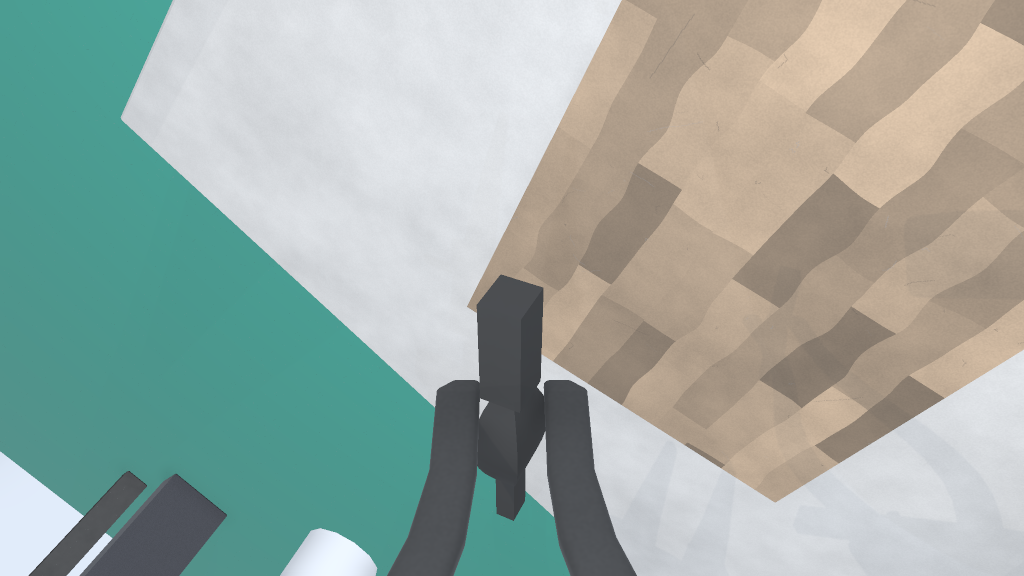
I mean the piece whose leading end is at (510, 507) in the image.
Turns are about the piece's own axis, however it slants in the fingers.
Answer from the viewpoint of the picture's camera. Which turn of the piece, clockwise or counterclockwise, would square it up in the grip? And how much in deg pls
26.0 deg counterclockwise
